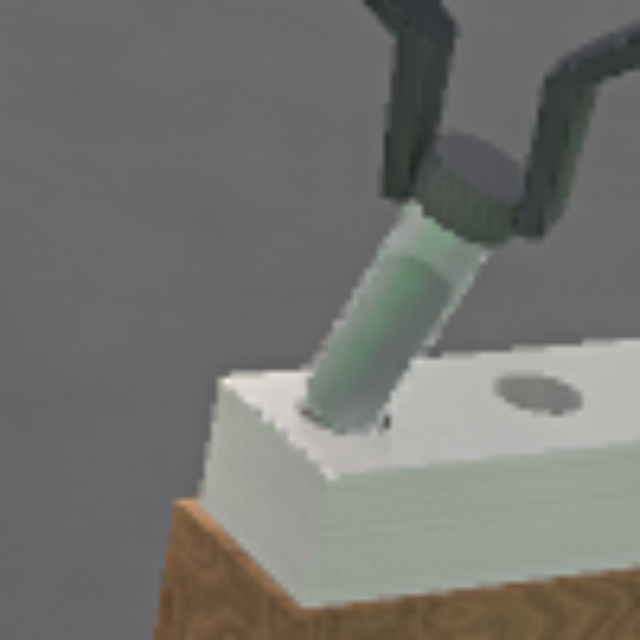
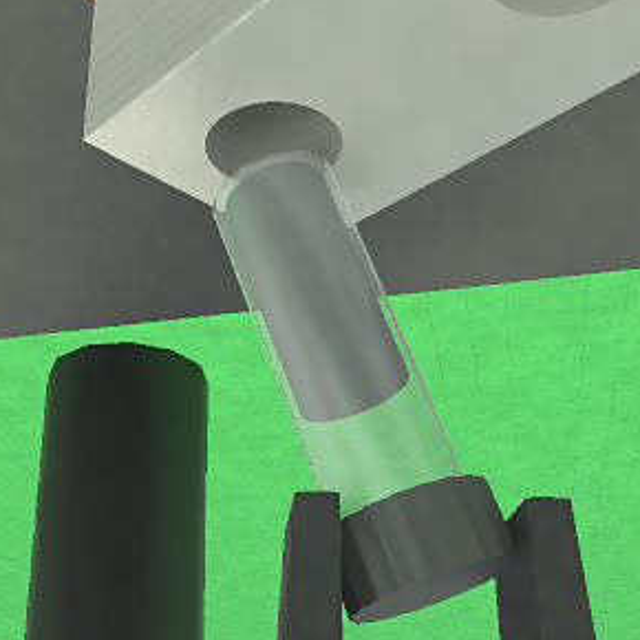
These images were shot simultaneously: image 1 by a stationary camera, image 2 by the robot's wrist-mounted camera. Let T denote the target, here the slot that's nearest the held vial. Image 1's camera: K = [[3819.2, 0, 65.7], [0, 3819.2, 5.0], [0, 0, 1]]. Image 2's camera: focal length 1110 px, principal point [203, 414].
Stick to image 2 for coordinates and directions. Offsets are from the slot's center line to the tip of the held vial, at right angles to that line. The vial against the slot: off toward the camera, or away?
away
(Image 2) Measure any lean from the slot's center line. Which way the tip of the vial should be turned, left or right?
It should be turned to the right.
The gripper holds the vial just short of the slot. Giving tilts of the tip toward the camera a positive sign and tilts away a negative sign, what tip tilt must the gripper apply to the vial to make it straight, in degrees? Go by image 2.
-2°
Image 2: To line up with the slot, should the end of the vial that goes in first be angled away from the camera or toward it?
away
